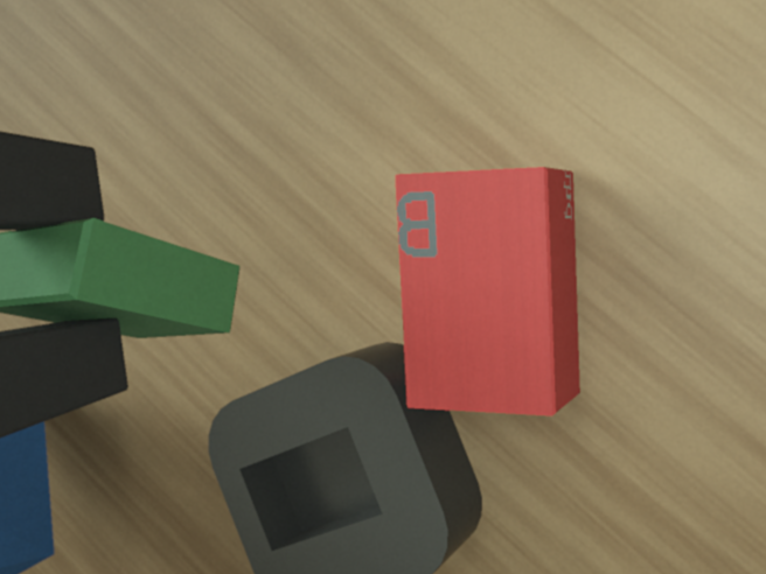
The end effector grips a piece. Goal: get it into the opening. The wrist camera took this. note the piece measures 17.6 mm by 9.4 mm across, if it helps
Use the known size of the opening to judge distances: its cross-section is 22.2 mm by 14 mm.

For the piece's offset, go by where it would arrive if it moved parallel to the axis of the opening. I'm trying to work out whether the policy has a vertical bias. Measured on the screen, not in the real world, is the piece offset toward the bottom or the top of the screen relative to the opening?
Top
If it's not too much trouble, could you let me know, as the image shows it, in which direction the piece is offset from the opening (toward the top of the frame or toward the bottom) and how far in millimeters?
Toward the top of the frame, 31.8 mm
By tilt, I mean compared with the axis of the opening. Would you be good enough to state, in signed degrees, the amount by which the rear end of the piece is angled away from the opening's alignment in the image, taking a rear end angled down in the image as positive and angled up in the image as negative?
-20°
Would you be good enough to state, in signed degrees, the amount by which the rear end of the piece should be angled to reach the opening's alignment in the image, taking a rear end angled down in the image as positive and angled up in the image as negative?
+20°
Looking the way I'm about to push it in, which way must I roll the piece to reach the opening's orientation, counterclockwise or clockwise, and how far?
Counterclockwise, 18°.
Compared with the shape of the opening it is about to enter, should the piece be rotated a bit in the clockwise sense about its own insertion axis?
No
